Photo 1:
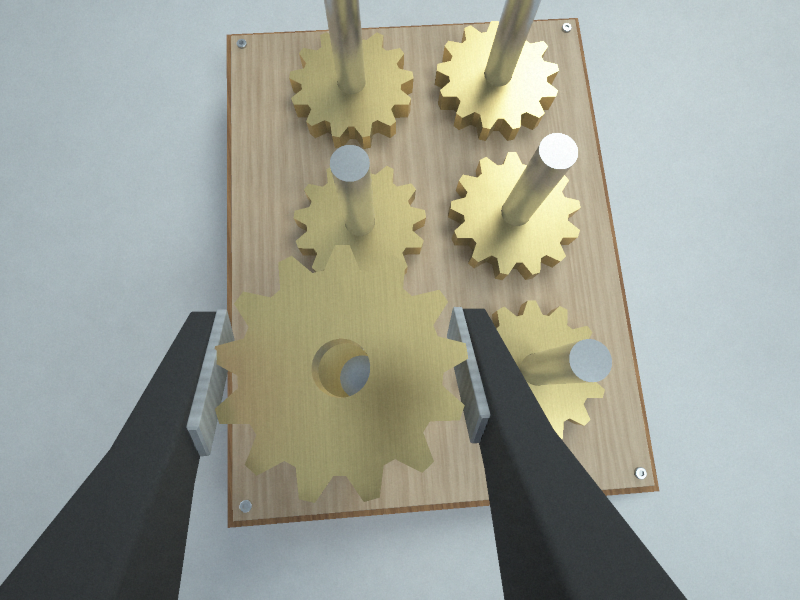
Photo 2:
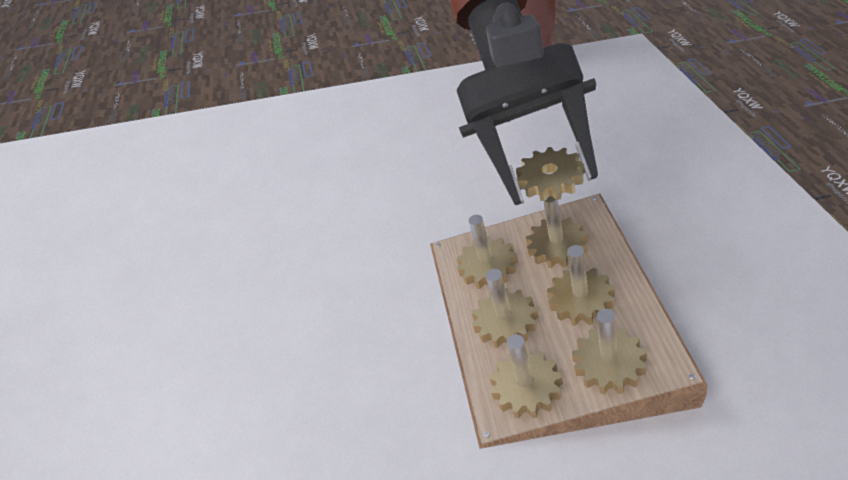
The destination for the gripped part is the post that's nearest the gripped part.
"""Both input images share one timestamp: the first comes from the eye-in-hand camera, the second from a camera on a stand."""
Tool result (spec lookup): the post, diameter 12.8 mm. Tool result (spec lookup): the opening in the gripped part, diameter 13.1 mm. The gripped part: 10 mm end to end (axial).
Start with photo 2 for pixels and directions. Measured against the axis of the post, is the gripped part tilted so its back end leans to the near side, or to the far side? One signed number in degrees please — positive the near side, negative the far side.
0
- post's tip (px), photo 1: (362, 377)
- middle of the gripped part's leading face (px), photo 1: (345, 370)
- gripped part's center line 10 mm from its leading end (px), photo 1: (341, 367)
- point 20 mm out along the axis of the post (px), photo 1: (357, 374)
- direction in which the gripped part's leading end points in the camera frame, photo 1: [-0.02, 0.20, 0.98]
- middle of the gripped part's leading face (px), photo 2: (550, 177)
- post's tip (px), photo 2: (550, 197)
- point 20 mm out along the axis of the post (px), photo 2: (547, 180)
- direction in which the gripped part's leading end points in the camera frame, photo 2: [0.23, 0.68, 0.70]
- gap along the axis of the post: 22.9 mm
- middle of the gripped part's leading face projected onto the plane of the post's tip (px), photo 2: (553, 197)
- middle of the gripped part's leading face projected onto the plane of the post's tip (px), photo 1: (352, 373)
